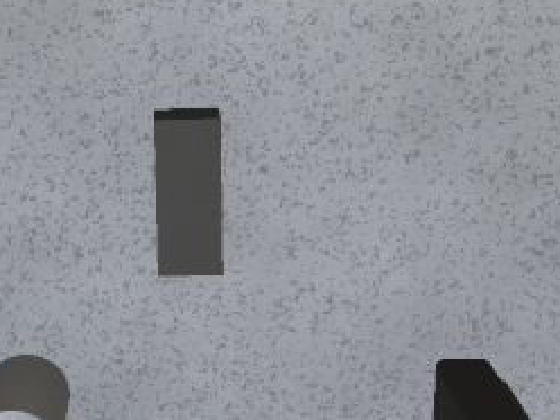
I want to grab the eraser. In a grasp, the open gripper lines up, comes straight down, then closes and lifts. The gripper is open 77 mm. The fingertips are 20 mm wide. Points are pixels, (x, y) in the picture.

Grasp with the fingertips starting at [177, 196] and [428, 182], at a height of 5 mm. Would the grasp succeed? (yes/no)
no
